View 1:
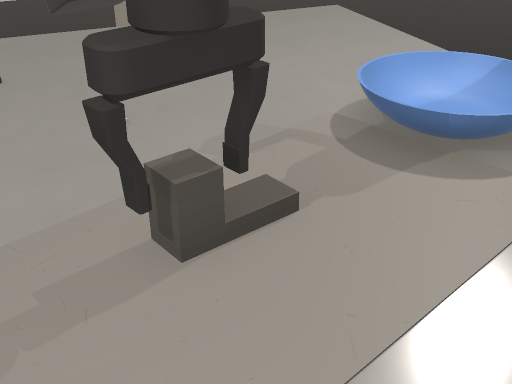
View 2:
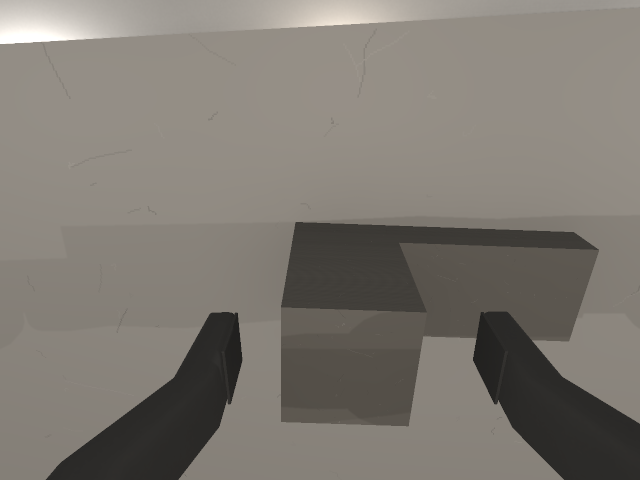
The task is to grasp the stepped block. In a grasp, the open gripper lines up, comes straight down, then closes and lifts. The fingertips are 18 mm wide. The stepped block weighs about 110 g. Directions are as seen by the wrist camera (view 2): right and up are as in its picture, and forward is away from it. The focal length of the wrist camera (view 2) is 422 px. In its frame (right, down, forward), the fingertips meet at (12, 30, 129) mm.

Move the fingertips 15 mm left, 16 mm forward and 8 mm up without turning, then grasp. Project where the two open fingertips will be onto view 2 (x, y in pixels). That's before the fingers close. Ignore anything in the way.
(205, 302) and (415, 301)

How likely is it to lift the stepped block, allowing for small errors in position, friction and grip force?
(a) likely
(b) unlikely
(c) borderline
a
